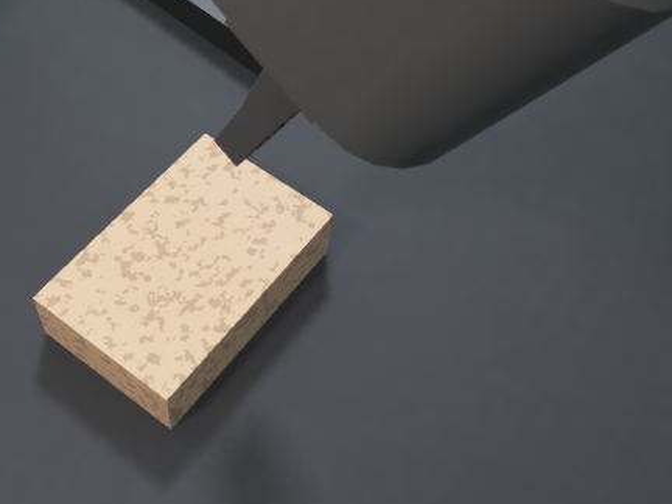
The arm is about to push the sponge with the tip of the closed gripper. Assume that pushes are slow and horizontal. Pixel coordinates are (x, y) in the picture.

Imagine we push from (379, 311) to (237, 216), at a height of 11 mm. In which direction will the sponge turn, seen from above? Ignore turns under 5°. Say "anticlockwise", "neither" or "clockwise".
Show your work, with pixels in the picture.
In the picture, it goes mostly left.
The center of mass is at (188, 273).
The push's line passes above the center of mass.
Pushing left, above the center of mass, turns it counterclockwise.
Answer: anticlockwise
